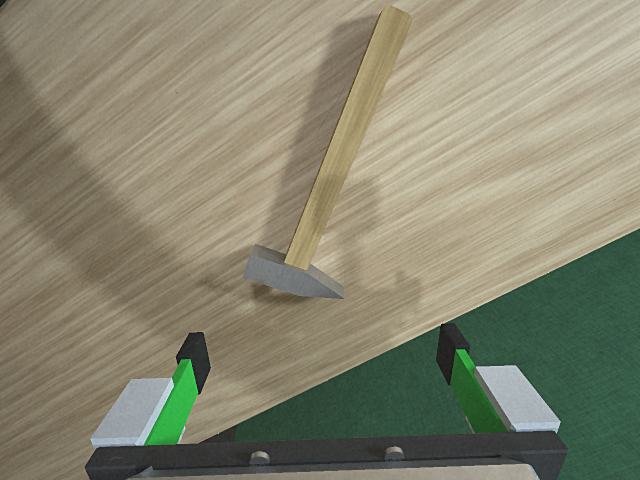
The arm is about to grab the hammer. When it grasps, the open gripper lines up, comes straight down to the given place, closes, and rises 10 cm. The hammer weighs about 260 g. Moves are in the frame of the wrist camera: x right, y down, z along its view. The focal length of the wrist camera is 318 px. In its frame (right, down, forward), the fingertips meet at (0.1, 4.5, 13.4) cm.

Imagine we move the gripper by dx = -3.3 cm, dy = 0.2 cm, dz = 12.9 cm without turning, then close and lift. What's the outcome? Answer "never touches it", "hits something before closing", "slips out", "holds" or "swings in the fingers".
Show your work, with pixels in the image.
Open fingertips: (223, 299) and (340, 295)
Their height above the table: 1.3 cm
Way in: a finger hits the hammer at (345, 299).
Answer: hits something before closing
